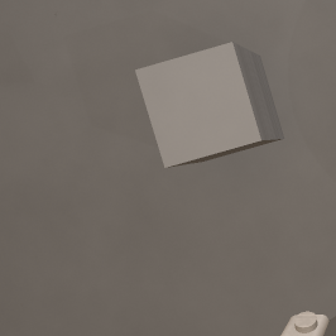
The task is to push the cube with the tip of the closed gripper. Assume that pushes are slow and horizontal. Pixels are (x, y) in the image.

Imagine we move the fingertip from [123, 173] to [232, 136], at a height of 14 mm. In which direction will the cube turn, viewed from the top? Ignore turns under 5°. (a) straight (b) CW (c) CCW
c

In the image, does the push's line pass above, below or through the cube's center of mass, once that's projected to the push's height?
Below it

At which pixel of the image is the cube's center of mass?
[216, 107]

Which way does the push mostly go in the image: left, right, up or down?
right
